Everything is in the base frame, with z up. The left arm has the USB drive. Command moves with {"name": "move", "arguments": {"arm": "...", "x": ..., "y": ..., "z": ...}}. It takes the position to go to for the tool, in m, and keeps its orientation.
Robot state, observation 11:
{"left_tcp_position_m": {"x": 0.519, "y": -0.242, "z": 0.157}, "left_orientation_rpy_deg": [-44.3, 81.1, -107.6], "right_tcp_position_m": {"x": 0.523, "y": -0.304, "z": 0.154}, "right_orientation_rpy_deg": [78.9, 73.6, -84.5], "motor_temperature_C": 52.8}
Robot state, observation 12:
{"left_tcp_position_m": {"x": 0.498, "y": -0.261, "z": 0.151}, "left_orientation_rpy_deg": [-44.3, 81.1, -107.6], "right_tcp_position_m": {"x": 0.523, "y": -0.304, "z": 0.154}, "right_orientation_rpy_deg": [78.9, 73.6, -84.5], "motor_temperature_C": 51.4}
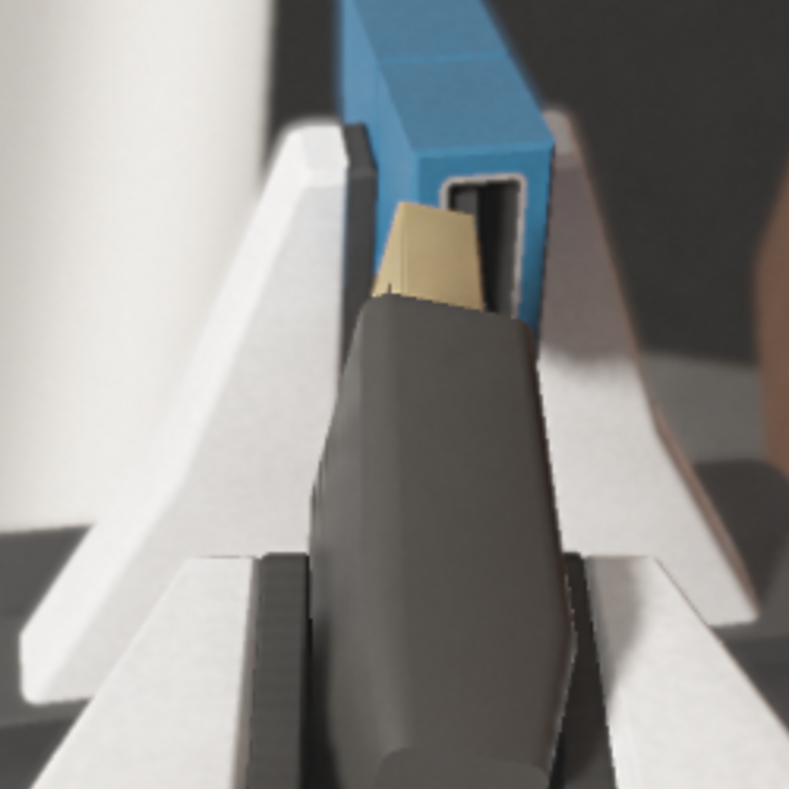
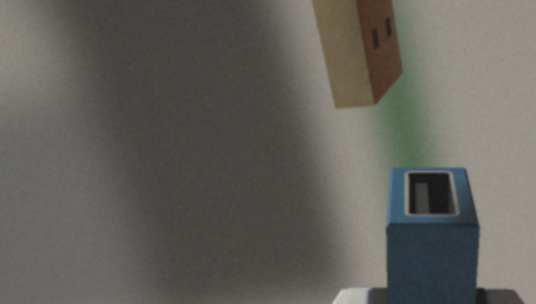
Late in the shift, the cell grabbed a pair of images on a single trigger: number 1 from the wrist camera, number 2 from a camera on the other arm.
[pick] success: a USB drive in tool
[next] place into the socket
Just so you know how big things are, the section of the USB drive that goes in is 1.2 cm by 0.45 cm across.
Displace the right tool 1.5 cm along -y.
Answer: {"name": "move", "arguments": {"arm": "right", "x": 0.523, "y": -0.319, "z": 0.154}}
